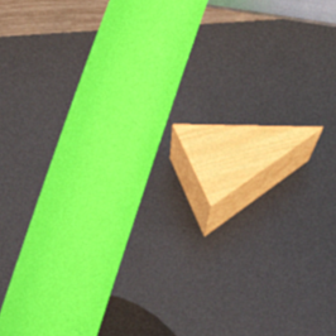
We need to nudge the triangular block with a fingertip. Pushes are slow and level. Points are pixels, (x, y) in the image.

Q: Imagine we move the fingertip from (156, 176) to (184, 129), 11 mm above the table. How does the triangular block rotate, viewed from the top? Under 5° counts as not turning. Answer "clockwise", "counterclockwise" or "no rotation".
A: clockwise

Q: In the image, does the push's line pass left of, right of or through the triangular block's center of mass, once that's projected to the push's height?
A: Left of it

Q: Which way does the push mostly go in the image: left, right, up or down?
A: up
